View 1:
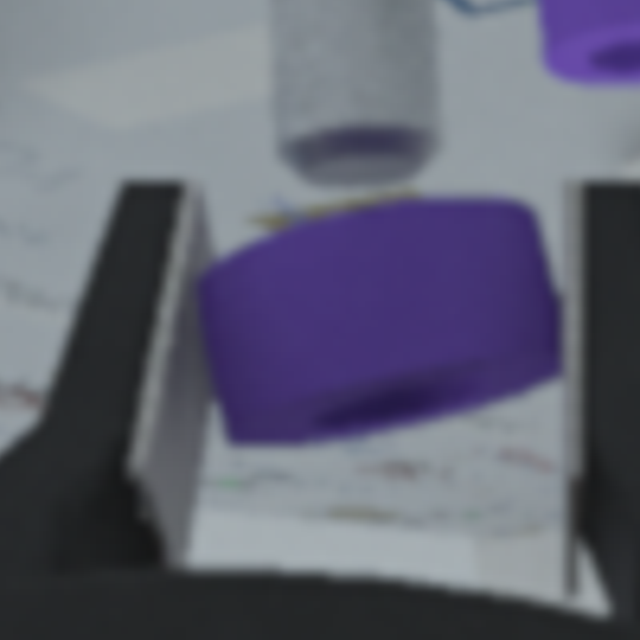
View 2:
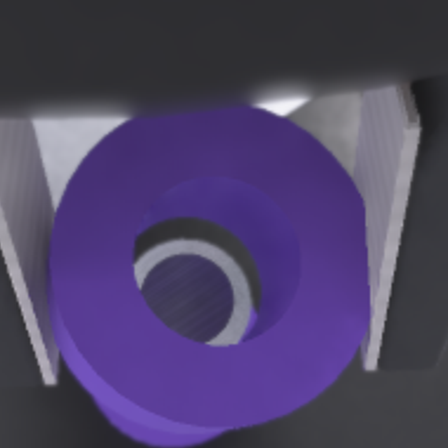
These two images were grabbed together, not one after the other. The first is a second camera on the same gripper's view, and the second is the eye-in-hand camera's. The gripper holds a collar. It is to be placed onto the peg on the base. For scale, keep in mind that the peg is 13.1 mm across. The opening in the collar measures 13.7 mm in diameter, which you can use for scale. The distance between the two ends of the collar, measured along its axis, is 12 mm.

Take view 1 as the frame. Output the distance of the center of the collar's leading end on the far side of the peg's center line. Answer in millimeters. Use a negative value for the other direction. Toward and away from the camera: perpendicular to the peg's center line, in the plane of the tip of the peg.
0.1
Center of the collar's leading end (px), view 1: (366, 253)
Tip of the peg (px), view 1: (361, 173)
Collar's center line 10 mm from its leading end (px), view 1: (395, 380)
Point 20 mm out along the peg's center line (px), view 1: (378, 433)
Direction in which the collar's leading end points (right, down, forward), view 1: [-0.24, -0.94, 0.23]
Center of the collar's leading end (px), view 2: (189, 289)
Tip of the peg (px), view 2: (186, 300)
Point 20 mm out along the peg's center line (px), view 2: (197, 253)
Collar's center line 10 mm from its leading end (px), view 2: (213, 265)
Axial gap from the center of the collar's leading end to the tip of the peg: 6.3 mm
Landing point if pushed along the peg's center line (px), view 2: (186, 301)
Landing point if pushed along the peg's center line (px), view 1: (361, 173)

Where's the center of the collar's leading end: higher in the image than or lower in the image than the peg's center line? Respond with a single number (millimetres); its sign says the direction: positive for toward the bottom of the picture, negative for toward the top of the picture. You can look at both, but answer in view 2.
0.1

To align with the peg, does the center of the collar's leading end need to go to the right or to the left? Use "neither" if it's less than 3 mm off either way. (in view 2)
neither
